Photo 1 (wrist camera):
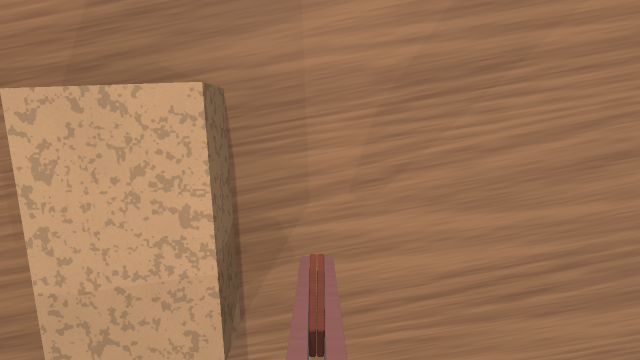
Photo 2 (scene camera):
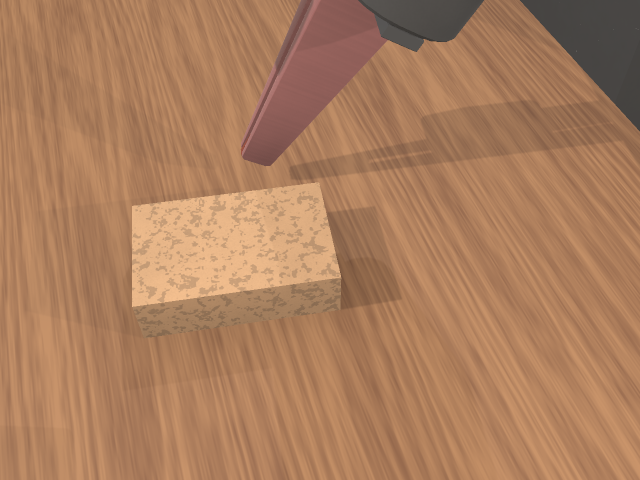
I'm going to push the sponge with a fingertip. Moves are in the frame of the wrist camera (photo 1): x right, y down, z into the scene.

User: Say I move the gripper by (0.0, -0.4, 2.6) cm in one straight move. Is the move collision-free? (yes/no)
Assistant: no

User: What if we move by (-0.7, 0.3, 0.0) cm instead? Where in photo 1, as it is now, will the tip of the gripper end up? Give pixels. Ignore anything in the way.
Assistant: (295, 276)

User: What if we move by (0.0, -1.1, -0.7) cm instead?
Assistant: (316, 238)

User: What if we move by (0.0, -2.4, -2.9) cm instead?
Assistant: (316, 206)
